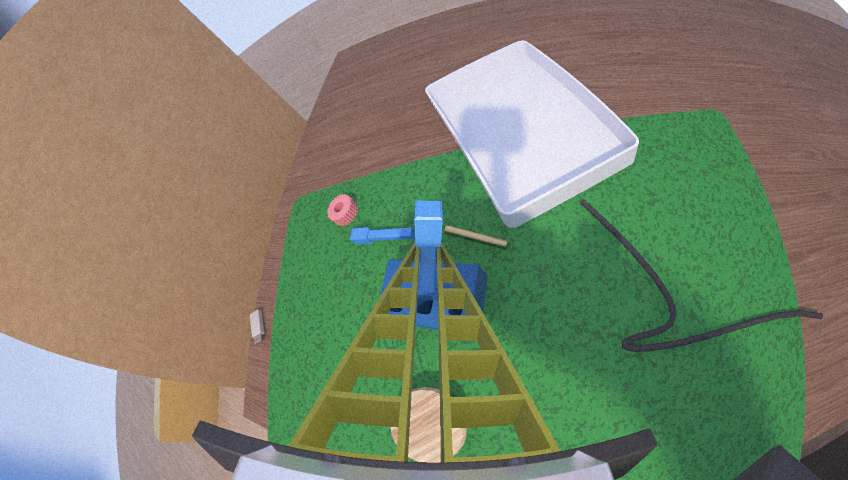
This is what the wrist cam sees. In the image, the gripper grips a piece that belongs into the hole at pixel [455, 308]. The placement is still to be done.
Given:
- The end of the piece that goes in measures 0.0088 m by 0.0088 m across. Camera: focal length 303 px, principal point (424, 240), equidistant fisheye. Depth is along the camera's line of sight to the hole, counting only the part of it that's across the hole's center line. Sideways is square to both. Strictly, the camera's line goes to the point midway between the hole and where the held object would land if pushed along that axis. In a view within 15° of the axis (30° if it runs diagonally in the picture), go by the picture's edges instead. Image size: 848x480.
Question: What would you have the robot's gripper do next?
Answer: Tilt the piece's rear end 26 degrees down in the image and 11 degrees away from the camera, pivoting on its leading end. Turn it 14 degrees clockwise, as seen from its rear end. Move the piece 3.4 mm down in the image and 12.6 mm toward the camera. Then push it straight in.

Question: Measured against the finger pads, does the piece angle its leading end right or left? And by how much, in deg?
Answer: 0 degrees

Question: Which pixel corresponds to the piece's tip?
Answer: (427, 286)

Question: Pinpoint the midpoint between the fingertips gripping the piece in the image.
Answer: (428, 246)

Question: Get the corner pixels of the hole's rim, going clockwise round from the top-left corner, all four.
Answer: (450, 300), (463, 302), (461, 316), (447, 314)

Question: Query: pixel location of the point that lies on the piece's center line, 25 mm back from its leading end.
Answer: (427, 263)

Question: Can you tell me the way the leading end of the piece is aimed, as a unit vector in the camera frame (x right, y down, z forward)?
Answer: [0.00, 0.64, 0.77]

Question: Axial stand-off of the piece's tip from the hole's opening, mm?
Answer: 29.5 mm

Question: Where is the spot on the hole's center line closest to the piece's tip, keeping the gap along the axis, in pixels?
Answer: (440, 300)

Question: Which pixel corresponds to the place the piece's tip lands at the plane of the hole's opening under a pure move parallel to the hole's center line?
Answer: (443, 296)

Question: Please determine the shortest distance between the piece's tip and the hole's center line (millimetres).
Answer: 13.1

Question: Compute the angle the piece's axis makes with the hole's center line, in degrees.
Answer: 28
